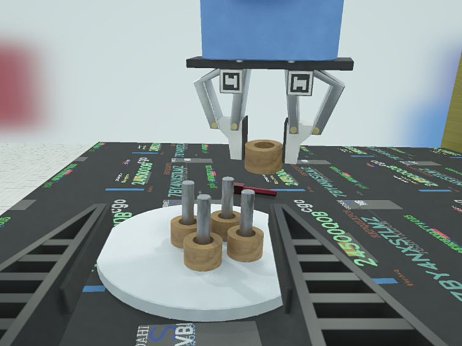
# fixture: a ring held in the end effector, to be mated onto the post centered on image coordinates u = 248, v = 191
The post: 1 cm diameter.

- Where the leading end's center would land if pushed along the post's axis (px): (261, 186)
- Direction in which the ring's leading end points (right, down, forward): [0.01, 0.91, 0.41]
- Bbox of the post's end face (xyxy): [242, 189, 253, 193]
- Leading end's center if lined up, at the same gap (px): (249, 170)
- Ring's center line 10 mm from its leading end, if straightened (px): (264, 154)
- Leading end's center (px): (263, 167)
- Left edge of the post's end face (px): (242, 190)
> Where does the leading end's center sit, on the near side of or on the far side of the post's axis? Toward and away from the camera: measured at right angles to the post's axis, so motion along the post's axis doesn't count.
Far side
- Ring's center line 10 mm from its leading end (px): (263, 155)
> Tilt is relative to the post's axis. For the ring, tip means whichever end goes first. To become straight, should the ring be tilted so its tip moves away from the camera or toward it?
It should be tilted so its tip moves toward the camera.
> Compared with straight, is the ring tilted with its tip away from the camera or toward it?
It's tilted with its tip away from the camera.
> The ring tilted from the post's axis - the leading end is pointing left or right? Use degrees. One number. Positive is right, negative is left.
2
